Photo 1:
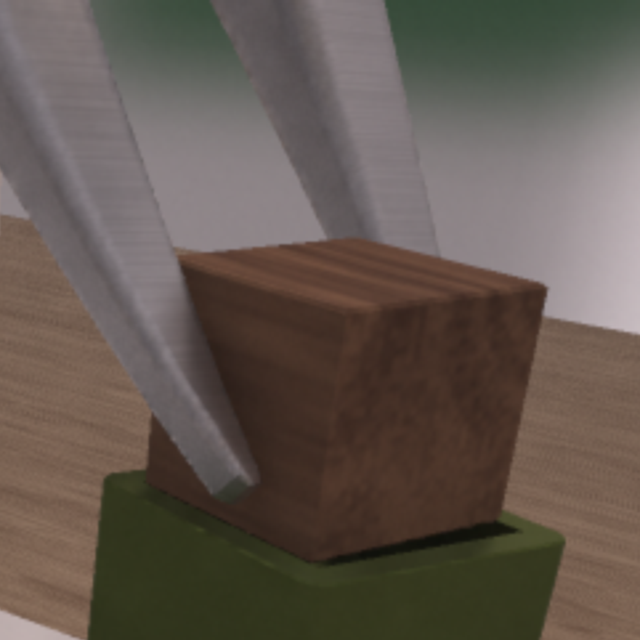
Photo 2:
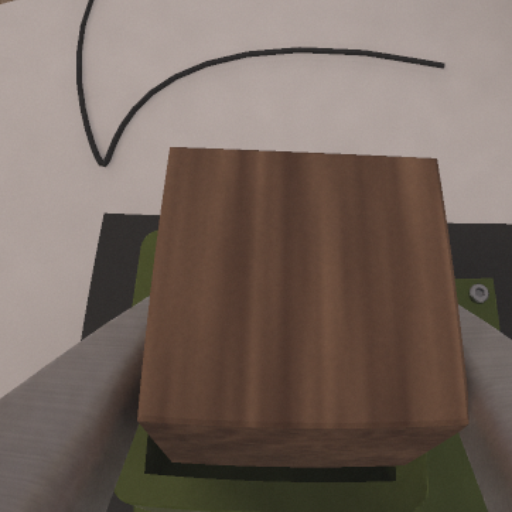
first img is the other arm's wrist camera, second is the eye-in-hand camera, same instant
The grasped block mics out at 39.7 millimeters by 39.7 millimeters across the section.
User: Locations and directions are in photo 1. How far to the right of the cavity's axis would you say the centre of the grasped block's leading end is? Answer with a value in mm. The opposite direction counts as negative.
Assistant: -1.7
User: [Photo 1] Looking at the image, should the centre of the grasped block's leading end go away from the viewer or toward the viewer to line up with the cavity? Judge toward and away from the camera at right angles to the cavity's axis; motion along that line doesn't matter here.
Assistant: away
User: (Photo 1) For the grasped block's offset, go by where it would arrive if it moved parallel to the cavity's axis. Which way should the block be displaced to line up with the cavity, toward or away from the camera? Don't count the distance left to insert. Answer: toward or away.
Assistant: away
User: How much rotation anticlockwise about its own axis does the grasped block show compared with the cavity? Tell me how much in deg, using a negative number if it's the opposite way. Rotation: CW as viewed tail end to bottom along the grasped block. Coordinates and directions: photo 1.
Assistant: 1
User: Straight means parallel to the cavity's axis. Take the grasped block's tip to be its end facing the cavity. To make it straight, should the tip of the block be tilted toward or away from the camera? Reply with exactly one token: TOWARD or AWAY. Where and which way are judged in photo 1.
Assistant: TOWARD
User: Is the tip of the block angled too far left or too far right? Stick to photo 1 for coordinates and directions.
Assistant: Too far right
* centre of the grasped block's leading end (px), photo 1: (318, 503)
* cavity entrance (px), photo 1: (328, 505)
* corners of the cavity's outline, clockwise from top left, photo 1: (142, 481), (336, 455), (524, 531), (318, 568)
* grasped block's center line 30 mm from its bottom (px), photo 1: (346, 312)
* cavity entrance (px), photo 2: (273, 363)
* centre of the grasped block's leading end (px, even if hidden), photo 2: (289, 359)
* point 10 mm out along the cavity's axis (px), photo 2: (272, 346)
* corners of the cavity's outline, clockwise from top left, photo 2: (167, 254), (385, 260), (396, 481), (144, 473)
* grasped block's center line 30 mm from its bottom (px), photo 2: (303, 293)
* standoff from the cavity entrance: 0.9 mm
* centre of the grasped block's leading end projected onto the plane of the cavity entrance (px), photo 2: (289, 360)
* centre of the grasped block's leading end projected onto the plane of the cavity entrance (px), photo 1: (317, 509)
